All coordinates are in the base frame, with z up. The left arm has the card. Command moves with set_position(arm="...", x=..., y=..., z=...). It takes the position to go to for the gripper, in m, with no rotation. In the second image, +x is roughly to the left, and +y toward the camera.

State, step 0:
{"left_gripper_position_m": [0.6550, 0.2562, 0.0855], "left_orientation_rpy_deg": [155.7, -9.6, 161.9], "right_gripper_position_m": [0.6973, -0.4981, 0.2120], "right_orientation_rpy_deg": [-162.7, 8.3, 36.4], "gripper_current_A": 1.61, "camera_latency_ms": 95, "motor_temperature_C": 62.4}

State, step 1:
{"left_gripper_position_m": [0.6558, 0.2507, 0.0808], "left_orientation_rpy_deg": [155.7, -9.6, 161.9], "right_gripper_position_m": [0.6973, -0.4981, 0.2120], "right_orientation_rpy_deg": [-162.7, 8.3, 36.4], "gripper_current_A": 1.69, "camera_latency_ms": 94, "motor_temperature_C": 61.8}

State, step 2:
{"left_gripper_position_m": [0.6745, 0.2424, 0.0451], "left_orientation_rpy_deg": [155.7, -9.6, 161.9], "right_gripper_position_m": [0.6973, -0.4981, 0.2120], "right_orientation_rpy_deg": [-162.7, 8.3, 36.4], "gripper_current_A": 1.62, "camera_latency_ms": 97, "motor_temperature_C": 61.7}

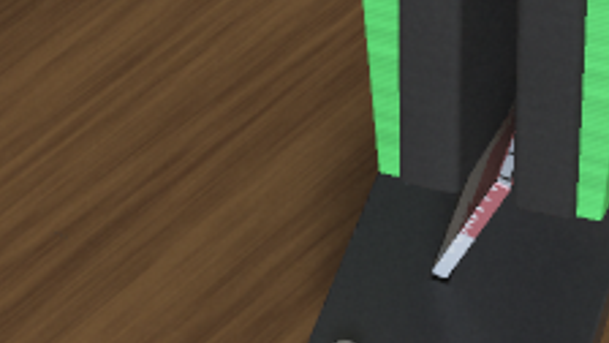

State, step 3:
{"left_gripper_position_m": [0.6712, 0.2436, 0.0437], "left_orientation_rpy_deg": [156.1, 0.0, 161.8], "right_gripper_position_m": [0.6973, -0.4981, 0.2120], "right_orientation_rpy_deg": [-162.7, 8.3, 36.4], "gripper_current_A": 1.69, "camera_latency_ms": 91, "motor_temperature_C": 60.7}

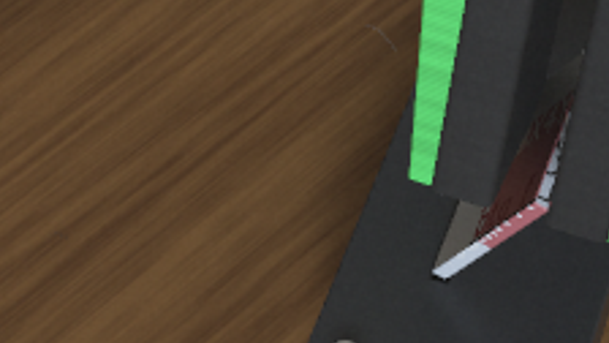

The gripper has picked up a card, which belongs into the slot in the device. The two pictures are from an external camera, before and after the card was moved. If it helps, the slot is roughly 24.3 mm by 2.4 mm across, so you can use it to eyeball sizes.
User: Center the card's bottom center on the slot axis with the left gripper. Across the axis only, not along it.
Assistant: set_position(arm="left", x=0.6712, y=0.2436, z=0.0437)
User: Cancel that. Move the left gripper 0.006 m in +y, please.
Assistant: set_position(arm="left", x=0.6712, y=0.2496, z=0.0437)
